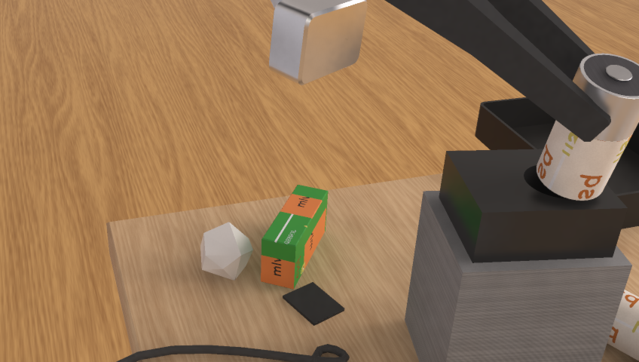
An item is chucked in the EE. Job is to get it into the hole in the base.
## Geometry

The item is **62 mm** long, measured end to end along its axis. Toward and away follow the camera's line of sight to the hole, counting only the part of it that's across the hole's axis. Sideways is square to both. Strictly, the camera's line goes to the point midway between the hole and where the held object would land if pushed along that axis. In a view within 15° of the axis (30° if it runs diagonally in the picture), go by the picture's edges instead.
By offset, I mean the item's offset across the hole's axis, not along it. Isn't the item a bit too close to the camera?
Yes
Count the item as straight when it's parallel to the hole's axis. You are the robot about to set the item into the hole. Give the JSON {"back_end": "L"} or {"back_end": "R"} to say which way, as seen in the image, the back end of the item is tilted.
{"back_end": "R"}
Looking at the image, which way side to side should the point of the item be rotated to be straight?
Right
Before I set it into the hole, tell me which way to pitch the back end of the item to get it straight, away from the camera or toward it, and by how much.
Away from the camera by 10.6°
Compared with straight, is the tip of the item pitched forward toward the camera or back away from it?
The tip is pitched back away from the camera.
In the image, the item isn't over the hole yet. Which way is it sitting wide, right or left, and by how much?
Right, 4.9 mm
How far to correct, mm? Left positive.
4.9 mm
